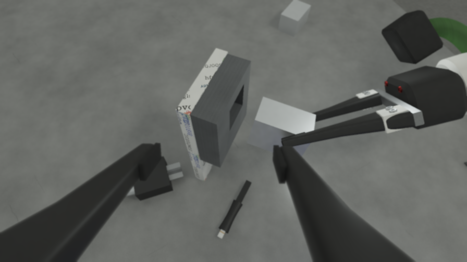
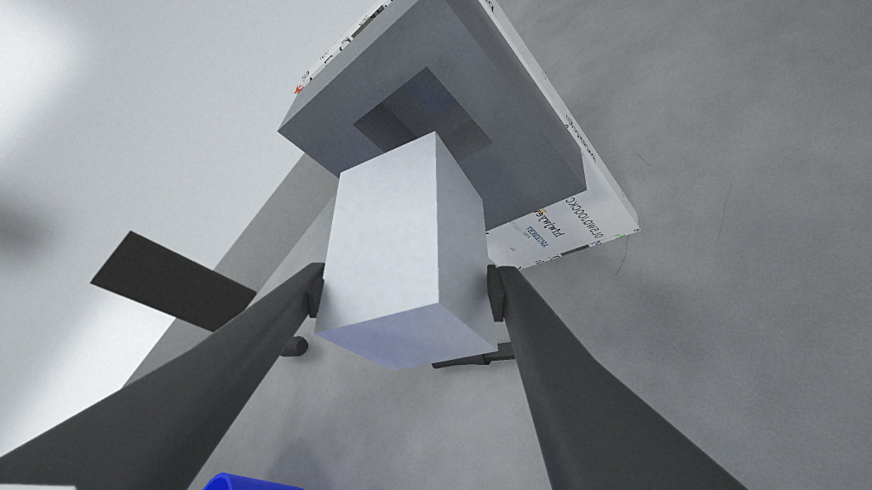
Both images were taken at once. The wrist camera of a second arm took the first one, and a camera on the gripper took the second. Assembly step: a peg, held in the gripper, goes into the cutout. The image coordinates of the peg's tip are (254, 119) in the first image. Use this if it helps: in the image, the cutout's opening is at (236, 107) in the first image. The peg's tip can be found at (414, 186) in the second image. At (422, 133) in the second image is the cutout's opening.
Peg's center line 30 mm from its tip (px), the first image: (284, 130)
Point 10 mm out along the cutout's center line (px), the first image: (246, 111)
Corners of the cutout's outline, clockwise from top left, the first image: (244, 83), (242, 105), (229, 131), (229, 111)
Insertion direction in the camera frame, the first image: [-0.92, -0.34, 0.19]
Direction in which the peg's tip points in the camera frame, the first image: [-0.94, -0.34, 0.06]
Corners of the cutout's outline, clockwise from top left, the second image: (352, 124), (426, 66), (493, 143), (420, 184)
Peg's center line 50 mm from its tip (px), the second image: (411, 333)
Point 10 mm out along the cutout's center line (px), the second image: (418, 153)
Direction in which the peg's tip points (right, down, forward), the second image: [-0.01, -0.83, 0.56]
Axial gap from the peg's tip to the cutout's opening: 20.4 mm
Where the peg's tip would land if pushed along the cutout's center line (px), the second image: (422, 145)
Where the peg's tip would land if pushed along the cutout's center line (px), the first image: (235, 112)
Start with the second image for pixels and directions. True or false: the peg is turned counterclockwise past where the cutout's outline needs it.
False
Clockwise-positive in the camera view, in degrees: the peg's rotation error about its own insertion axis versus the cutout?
13°
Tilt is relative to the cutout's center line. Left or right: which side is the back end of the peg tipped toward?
Right
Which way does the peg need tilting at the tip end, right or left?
Right
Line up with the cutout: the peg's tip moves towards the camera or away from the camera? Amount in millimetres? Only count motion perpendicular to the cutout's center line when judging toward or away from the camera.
Towards, 5.2 mm
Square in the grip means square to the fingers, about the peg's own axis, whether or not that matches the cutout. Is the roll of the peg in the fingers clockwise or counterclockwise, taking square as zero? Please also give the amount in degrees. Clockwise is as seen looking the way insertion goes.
Counterclockwise, 28°
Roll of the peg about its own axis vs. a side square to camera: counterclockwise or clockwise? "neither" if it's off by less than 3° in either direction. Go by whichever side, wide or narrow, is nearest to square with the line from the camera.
Counterclockwise
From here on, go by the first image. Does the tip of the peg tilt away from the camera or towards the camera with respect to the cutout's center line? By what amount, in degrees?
Towards, 8°
